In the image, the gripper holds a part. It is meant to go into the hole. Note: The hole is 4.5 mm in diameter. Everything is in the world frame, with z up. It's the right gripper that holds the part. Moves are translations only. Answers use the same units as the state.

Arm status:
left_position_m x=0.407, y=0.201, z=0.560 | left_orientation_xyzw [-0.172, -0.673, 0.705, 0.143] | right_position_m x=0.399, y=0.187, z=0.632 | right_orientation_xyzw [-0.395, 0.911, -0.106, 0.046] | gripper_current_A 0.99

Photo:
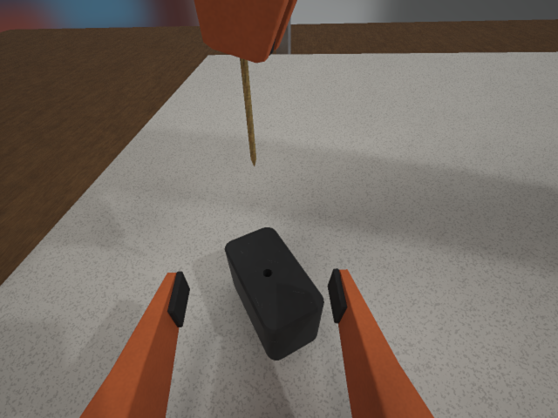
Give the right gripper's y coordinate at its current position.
0.187 m
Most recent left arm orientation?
[-0.172, -0.673, 0.705, 0.143]
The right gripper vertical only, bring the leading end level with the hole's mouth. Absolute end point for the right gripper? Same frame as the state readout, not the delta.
x=0.399, y=0.187, z=0.572
